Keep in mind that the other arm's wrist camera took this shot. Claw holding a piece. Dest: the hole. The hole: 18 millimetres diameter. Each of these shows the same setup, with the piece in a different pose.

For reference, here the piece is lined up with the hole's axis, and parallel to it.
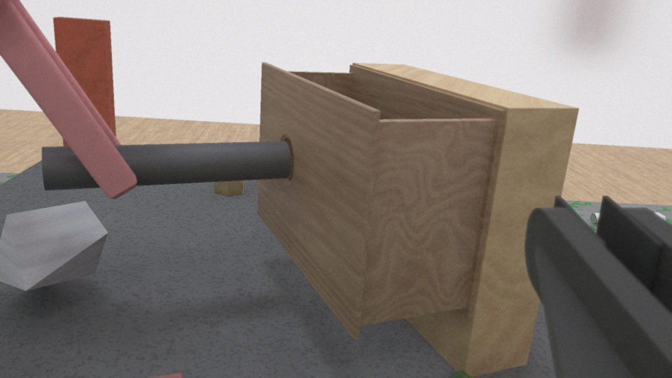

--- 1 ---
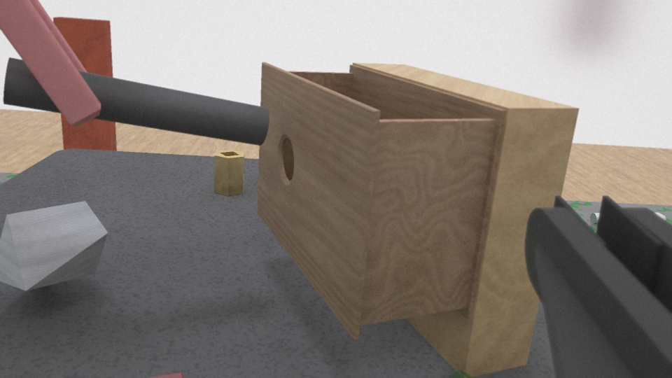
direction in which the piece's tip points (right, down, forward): [0.88, 0.12, 0.46]
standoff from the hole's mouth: 10 mm

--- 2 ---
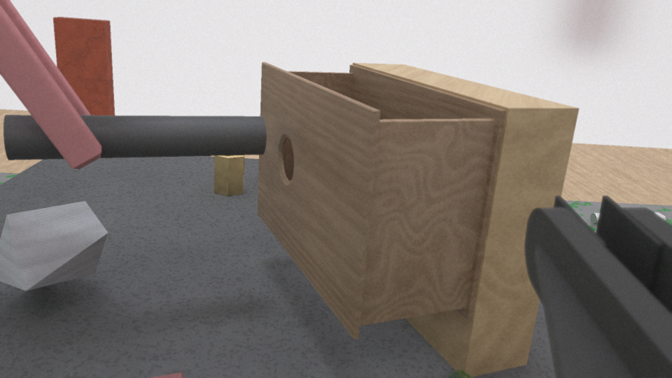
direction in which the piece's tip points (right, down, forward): [0.93, -0.05, 0.38]
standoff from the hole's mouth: 11 mm

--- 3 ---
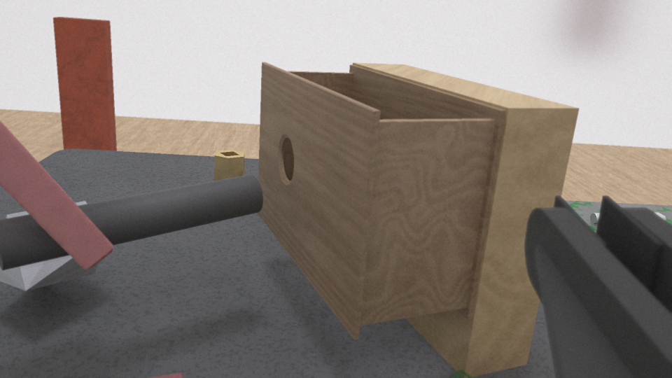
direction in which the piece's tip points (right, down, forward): [0.79, -0.18, 0.59]
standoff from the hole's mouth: 16 mm

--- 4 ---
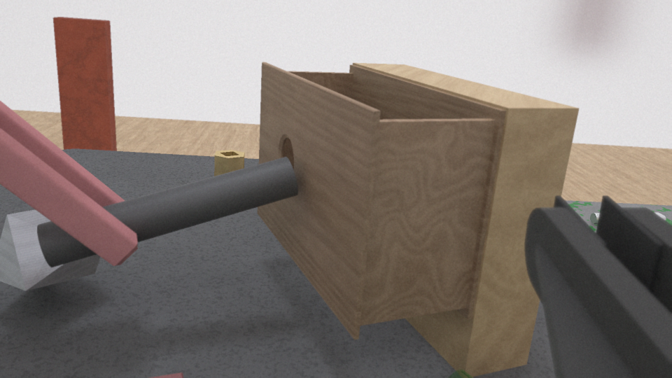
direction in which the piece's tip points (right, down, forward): [0.92, -0.28, 0.28]
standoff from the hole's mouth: 4 mm

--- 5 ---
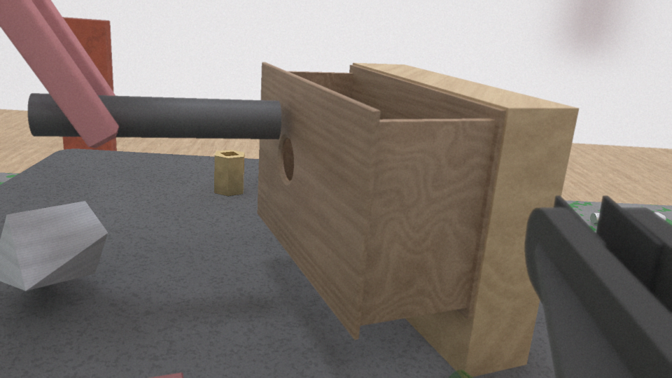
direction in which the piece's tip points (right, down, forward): [0.96, -0.01, 0.27]
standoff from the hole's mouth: 4 mm
